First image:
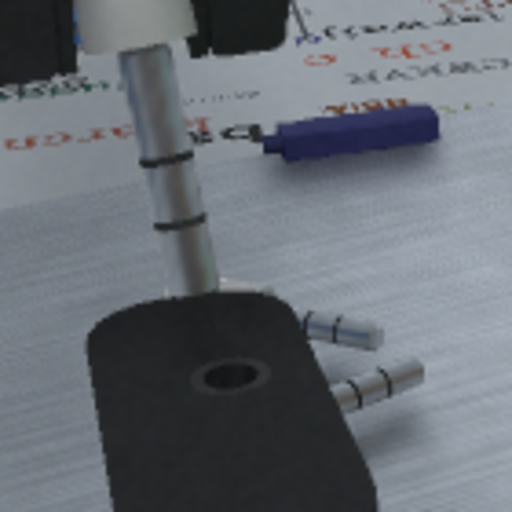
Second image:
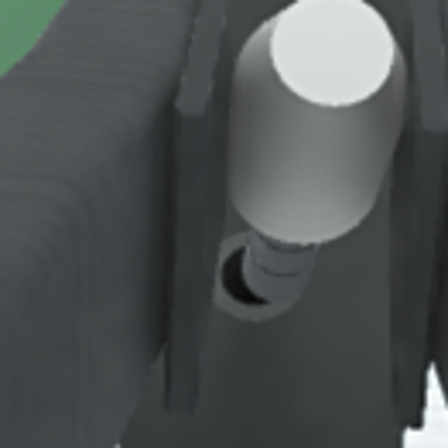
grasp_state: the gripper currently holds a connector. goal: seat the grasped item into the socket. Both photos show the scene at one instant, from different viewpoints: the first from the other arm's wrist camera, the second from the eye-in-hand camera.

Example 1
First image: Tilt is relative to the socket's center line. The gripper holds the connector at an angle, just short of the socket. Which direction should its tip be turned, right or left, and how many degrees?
Left, 4 degrees
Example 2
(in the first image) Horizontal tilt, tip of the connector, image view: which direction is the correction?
Left
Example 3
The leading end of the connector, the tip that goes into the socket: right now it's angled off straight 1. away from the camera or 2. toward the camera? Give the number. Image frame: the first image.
2
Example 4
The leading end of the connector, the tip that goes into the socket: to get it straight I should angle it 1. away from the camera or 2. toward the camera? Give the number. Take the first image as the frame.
1
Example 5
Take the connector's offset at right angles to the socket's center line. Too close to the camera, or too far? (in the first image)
Too far.
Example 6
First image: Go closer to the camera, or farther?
Closer.
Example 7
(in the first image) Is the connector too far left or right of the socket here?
left
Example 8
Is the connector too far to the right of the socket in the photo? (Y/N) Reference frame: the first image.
N
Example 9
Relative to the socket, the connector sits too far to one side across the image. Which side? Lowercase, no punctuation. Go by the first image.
left
